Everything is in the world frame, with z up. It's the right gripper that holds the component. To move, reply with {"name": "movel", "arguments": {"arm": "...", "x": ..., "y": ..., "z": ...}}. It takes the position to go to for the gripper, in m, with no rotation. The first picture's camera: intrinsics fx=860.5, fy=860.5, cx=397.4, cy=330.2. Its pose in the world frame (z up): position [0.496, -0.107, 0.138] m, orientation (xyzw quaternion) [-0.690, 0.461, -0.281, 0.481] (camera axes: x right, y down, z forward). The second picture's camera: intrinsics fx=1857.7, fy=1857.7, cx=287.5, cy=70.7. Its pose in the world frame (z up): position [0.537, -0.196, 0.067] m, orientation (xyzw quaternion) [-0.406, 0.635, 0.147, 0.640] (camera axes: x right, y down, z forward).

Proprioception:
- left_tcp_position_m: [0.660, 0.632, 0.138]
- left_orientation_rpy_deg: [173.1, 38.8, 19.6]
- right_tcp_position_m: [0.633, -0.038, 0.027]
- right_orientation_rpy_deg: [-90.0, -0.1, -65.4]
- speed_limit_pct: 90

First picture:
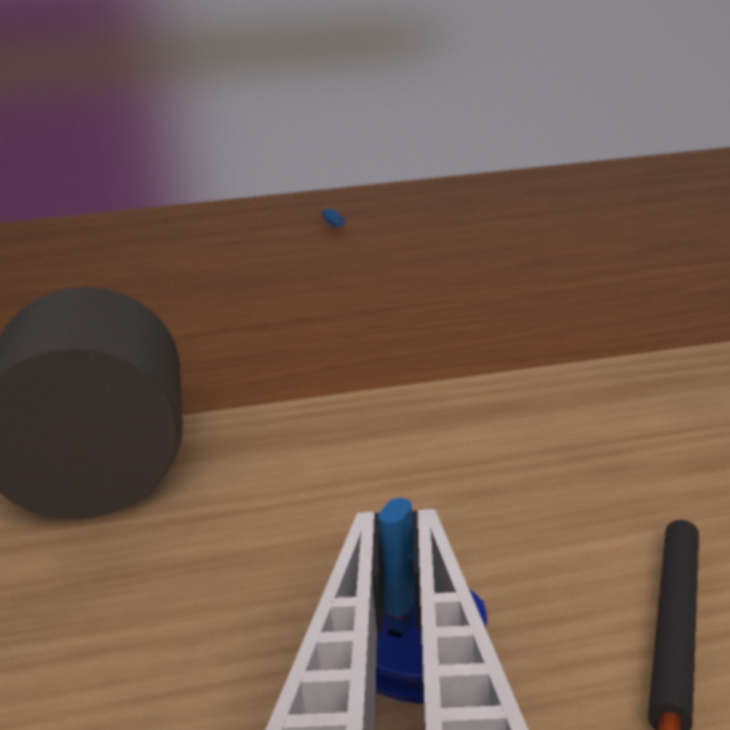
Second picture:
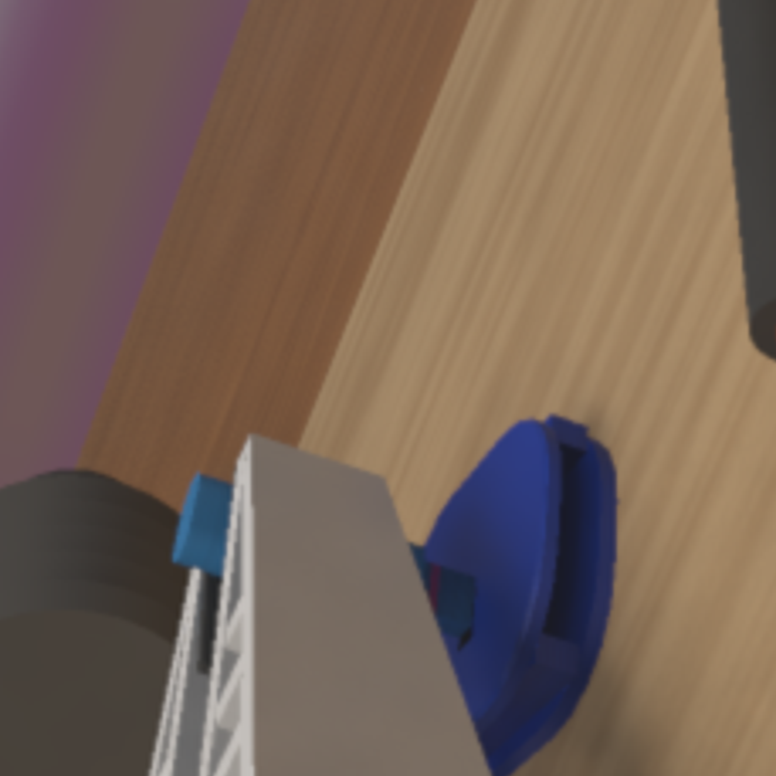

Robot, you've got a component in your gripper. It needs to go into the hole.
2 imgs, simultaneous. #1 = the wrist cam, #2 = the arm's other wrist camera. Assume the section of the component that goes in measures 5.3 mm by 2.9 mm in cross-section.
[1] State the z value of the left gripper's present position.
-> 0.138
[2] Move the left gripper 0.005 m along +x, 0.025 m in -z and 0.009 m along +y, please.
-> {"name": "movel", "arguments": {"arm": "left", "x": 0.665, "y": 0.641, "z": 0.113}}
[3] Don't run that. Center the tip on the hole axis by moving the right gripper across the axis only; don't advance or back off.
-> {"name": "movel", "arguments": {"arm": "right", "x": 0.632, "y": -0.038, "z": 0.027}}
